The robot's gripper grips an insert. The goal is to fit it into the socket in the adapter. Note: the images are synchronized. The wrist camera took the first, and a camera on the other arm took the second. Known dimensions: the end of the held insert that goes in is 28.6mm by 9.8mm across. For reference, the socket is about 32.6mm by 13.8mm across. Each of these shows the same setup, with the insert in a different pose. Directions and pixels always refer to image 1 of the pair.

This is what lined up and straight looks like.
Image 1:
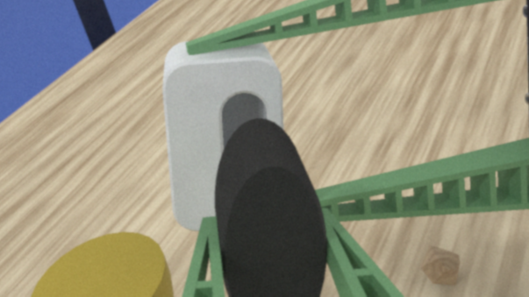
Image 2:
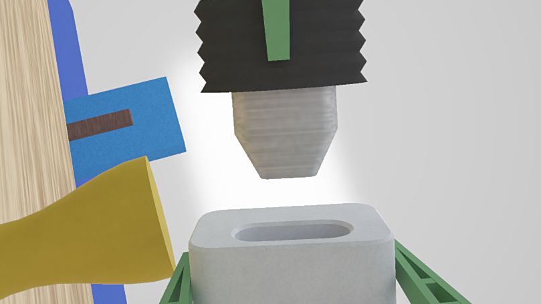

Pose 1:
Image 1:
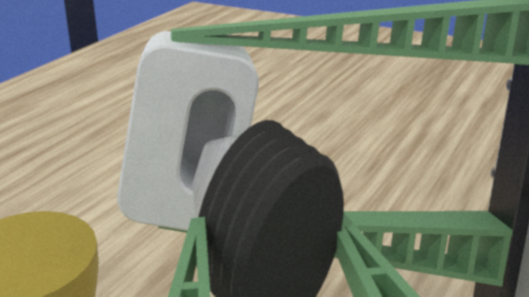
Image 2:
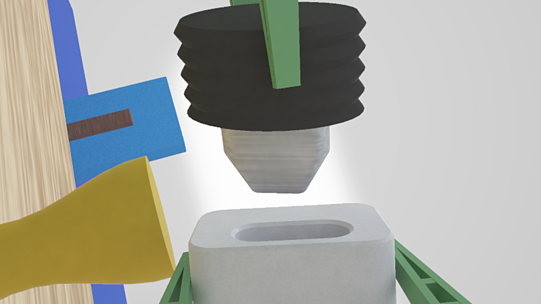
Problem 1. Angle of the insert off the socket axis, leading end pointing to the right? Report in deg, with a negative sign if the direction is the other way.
-21
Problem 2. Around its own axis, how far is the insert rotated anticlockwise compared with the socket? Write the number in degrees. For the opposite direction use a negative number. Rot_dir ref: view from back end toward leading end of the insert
-8
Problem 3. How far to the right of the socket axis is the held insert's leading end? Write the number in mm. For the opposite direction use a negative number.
-1
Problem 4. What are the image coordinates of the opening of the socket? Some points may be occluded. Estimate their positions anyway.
(207, 143)

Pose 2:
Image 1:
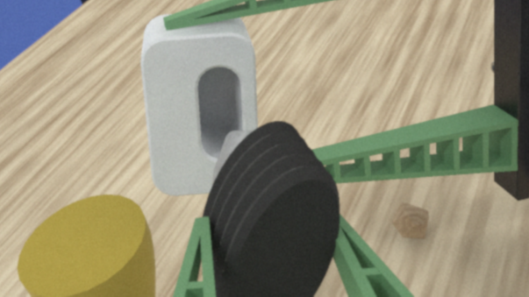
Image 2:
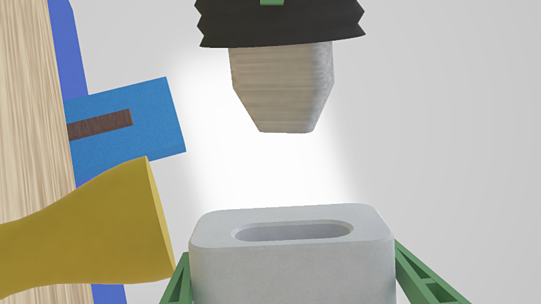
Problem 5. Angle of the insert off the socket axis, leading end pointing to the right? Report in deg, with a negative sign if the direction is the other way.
-9
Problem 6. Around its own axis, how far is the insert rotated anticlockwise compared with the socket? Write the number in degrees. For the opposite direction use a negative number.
-22
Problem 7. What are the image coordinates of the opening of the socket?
(221, 115)
